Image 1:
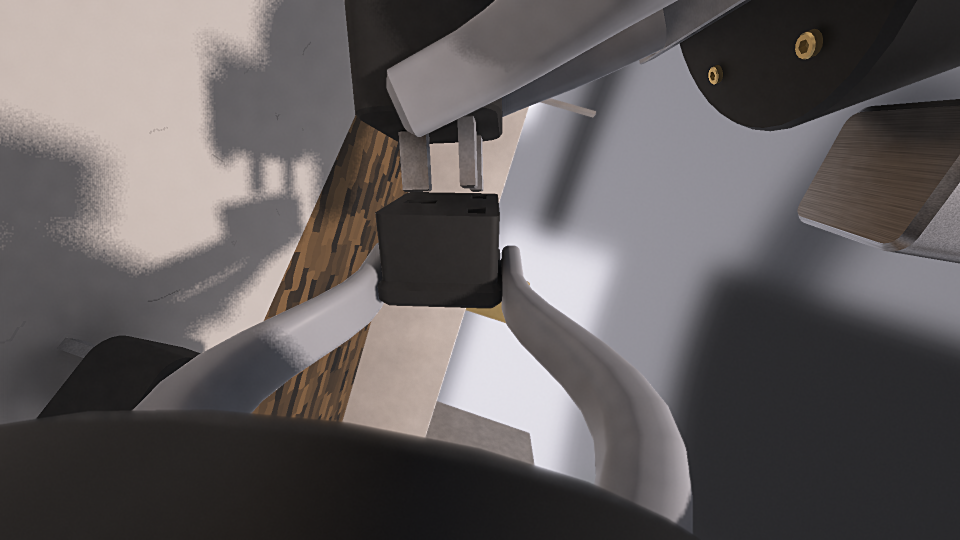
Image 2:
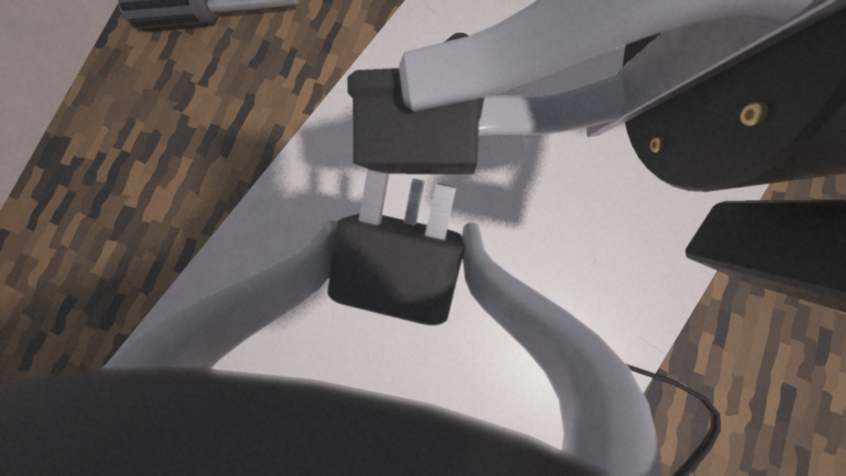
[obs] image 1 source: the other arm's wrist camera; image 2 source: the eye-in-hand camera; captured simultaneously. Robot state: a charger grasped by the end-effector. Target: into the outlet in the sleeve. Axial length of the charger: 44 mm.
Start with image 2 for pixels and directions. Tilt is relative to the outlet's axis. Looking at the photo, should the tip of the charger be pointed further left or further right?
It should be pointed further left.
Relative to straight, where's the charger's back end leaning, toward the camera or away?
It's leaning away from the camera.
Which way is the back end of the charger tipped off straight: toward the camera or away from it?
The back end is tipped away from the camera.
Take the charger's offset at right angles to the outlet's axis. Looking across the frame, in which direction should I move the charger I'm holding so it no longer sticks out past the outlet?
To the right.
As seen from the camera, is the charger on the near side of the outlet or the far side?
far
